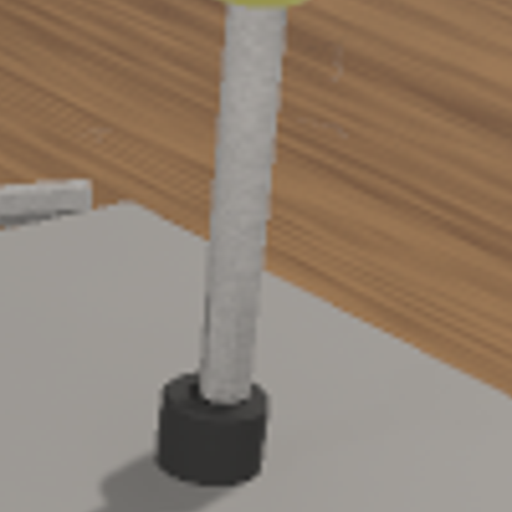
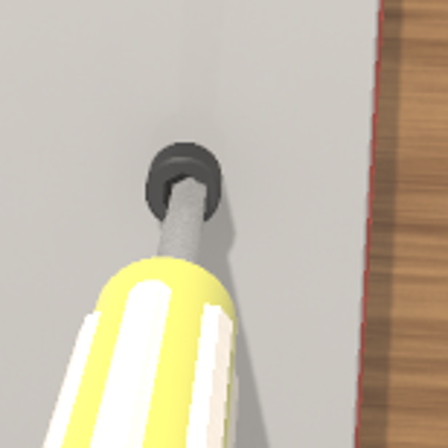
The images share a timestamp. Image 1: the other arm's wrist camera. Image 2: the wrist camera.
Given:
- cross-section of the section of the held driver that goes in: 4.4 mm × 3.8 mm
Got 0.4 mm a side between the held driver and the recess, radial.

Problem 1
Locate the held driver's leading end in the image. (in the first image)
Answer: (223, 394)
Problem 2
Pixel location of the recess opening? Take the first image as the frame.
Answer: (216, 392)
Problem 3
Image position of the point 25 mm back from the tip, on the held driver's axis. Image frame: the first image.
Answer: (249, 91)
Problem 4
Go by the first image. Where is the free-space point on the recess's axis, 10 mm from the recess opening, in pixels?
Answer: (229, 278)
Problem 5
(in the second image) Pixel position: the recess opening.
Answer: (182, 193)
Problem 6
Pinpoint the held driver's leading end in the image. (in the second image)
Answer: (189, 193)
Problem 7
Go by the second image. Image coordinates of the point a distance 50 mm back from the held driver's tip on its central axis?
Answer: (151, 397)
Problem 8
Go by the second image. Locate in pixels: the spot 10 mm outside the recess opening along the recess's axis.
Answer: (178, 223)
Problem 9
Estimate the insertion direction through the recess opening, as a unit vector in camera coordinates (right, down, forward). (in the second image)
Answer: [0.11, -0.33, 0.94]
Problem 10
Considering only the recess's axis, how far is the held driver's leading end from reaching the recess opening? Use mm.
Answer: 0.2 mm
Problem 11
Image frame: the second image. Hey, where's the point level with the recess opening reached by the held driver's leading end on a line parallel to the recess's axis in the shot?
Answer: (189, 193)
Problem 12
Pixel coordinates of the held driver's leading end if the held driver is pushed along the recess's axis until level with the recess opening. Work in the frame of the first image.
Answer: (223, 396)
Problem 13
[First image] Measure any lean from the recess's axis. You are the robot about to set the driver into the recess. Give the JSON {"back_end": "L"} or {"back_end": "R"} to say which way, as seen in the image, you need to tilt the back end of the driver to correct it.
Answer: {"back_end": "R"}
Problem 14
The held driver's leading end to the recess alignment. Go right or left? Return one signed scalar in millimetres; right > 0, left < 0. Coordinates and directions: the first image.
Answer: -0.6
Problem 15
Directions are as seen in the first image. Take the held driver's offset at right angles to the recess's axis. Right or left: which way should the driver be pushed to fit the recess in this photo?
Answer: It should be pushed to the left.
